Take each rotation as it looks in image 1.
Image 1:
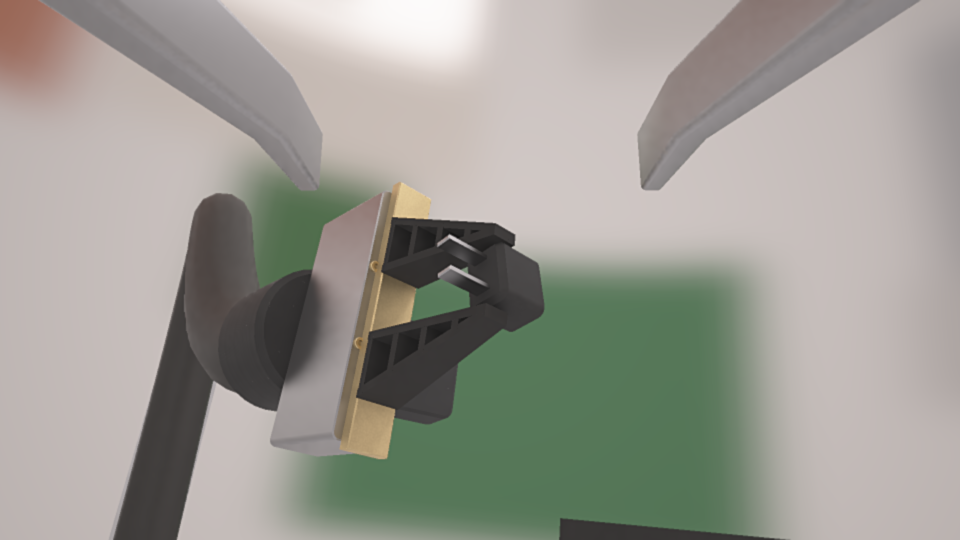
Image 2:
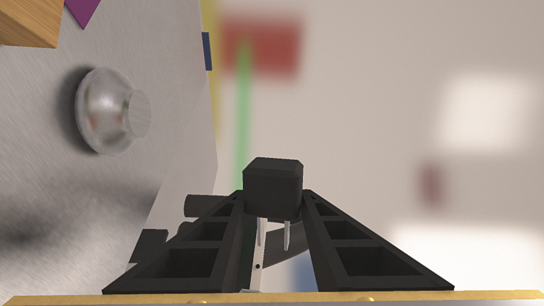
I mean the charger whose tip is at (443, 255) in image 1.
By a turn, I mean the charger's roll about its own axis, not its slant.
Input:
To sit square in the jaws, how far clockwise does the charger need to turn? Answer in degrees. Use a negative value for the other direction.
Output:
14
